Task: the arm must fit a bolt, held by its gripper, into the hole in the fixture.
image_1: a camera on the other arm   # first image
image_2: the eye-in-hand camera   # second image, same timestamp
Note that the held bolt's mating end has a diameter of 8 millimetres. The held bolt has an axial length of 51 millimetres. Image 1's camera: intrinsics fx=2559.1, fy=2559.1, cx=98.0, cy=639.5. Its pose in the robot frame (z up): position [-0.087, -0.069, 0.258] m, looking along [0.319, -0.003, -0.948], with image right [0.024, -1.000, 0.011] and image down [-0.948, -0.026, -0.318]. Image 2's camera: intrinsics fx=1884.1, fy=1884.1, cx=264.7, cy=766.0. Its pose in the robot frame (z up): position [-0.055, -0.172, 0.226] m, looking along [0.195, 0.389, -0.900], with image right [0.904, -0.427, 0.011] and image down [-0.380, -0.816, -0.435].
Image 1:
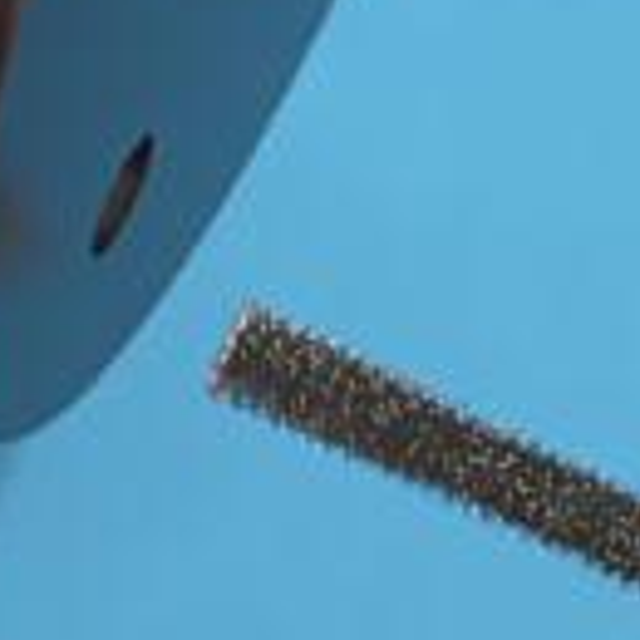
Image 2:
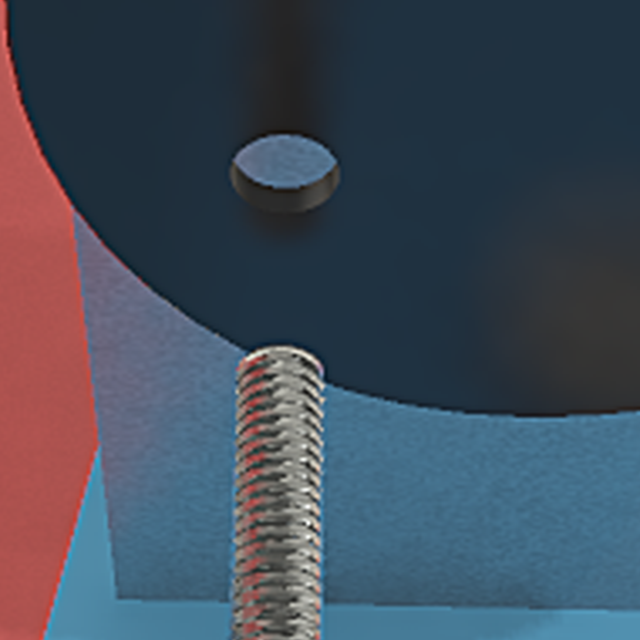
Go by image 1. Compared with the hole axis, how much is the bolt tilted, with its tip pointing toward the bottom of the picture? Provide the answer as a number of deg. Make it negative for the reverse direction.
0.2

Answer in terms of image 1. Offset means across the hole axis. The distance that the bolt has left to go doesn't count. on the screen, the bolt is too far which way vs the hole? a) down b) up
a

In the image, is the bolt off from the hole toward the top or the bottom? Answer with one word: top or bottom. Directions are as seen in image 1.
bottom

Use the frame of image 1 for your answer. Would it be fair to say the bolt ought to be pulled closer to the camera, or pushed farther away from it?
pulled

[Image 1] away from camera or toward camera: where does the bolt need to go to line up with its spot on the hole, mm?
toward camera, 13 mm

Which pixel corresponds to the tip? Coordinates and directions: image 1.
(229, 347)

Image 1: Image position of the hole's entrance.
(122, 196)

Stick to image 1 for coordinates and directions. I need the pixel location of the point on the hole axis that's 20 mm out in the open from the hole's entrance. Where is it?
(392, 324)

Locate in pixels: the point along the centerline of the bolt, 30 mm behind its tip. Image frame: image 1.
(611, 529)

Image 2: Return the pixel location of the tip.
(280, 370)

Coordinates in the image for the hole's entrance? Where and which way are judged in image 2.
(284, 175)

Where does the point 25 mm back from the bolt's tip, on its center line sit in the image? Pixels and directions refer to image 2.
(276, 612)

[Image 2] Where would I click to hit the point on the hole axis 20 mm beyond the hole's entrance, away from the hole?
(281, 367)

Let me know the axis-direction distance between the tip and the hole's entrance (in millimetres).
9 mm

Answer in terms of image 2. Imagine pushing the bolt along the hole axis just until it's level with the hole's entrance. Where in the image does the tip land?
(282, 291)

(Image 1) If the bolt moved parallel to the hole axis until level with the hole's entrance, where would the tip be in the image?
(118, 294)
